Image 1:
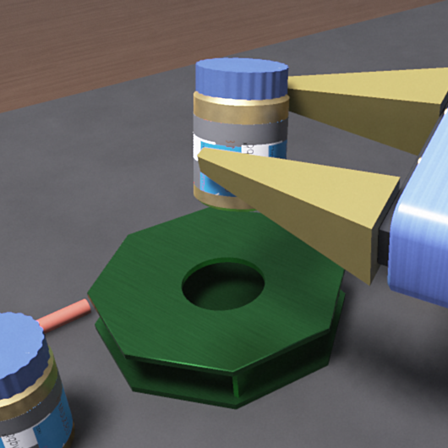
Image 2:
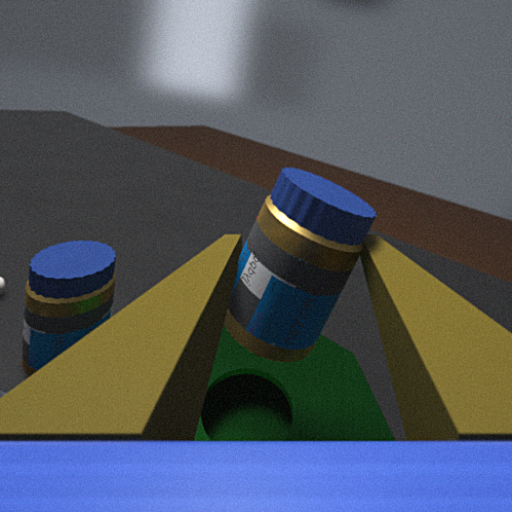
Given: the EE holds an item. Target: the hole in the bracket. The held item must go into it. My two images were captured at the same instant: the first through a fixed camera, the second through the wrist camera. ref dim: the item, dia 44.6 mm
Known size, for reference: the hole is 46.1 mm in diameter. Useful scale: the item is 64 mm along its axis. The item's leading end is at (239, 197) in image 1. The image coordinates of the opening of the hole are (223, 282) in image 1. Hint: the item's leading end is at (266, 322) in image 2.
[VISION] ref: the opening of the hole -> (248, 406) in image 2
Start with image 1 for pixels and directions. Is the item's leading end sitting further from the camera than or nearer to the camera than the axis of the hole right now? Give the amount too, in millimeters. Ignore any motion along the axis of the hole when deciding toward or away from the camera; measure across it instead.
7.1 mm nearer

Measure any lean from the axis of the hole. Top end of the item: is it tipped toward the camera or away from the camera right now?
away

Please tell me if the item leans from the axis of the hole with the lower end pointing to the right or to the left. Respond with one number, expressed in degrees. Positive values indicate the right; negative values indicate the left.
-5
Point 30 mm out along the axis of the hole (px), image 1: (219, 238)
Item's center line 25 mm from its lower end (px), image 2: (289, 272)
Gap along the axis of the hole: 58.9 mm
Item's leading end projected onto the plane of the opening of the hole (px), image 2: (244, 434)
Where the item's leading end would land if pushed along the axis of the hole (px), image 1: (245, 289)
